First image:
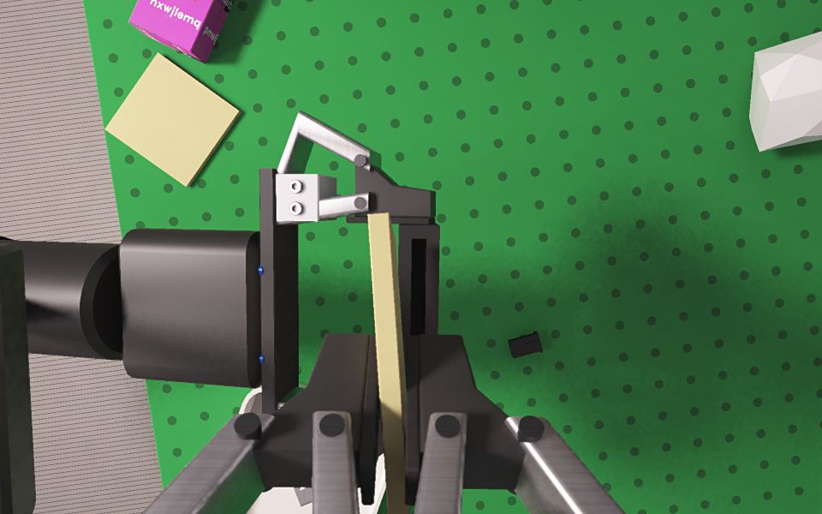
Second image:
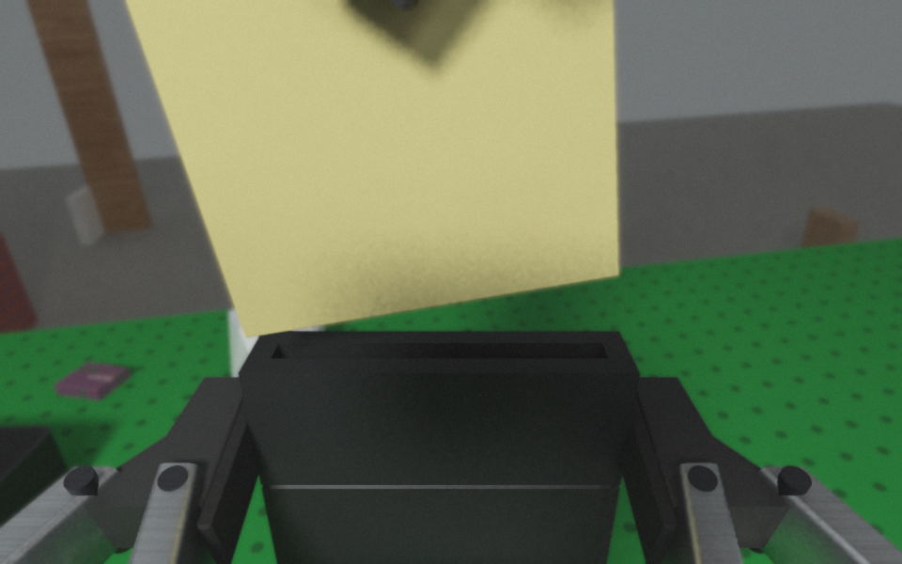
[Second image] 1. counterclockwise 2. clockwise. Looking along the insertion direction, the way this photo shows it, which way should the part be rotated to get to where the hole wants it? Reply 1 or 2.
2
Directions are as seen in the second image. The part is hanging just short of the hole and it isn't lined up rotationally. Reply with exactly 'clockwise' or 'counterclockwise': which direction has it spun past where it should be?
counterclockwise
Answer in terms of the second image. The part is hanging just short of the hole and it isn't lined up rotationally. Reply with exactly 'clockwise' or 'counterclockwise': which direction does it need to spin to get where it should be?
clockwise
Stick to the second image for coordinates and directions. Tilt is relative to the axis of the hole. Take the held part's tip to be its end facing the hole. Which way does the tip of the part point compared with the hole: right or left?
Right
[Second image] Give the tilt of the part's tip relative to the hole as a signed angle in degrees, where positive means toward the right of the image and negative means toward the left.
+8°
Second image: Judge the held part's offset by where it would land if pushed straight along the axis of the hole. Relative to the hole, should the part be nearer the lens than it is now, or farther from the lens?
Farther
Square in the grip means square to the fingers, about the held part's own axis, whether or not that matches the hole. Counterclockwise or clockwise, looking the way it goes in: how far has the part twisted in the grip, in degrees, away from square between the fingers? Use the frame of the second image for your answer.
counterclockwise, 5 degrees
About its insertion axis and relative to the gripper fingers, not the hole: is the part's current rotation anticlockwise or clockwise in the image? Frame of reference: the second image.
anticlockwise
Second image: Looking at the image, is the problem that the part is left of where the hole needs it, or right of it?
It's left of it.
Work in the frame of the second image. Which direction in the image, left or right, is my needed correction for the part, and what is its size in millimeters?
Right, 1.2 mm
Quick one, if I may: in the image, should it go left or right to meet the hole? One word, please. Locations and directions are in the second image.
right
